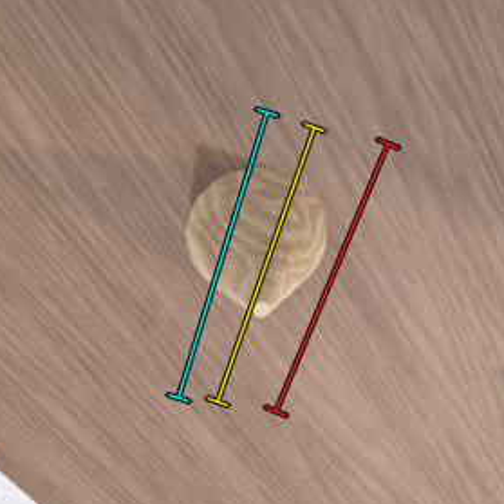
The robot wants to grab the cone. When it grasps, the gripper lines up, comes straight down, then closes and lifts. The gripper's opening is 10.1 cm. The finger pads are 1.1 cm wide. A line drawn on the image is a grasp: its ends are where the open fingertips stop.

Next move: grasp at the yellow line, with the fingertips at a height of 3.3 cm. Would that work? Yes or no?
Yes
